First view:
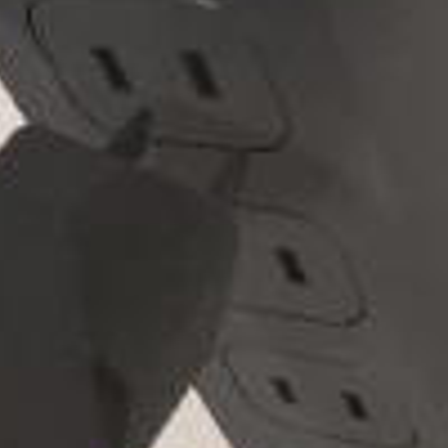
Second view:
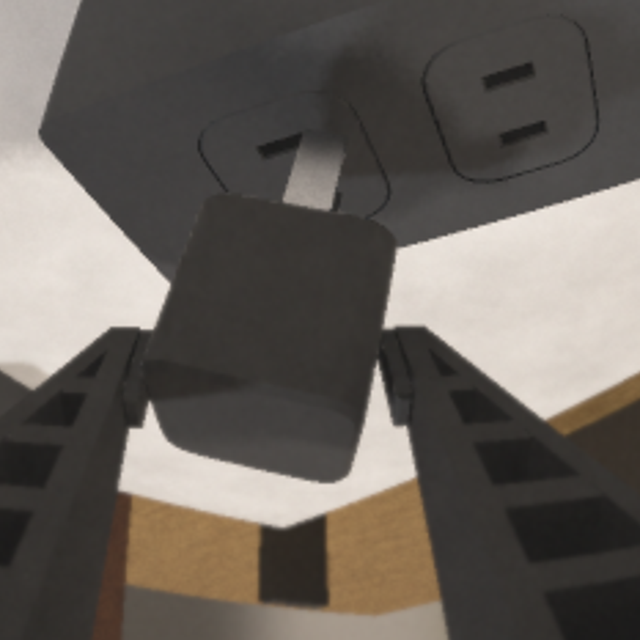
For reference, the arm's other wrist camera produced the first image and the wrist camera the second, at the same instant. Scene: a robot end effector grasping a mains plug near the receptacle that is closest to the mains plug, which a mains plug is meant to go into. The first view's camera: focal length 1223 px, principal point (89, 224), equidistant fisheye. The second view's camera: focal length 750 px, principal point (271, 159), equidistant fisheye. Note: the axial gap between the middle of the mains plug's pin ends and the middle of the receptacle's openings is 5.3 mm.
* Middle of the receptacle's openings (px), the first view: (155, 73)
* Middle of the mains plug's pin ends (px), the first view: (193, 145)
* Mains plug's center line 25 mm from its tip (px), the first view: (89, 279)
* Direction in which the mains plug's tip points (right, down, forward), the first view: [0.49, -0.60, 0.64]
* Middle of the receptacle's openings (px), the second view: (298, 172)
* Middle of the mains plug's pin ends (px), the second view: (324, 163)
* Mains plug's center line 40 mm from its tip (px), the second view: (257, 407)
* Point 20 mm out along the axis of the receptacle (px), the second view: (302, 273)
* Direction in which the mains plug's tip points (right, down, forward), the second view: [0.24, -0.72, 0.65]
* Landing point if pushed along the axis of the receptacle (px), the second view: (322, 138)
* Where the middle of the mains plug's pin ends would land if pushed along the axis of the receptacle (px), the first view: (212, 113)
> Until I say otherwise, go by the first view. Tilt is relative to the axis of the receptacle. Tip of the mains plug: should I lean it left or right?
Left.
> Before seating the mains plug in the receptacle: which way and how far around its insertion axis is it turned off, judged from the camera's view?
clockwise 23°
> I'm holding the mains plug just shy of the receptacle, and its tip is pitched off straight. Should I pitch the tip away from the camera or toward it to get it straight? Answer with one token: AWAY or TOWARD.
TOWARD
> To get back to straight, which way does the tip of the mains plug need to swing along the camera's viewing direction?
Toward the camera
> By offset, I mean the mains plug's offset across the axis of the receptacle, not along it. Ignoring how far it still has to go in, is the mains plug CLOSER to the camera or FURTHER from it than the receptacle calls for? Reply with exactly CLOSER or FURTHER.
FURTHER
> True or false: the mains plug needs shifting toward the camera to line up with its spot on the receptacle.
True
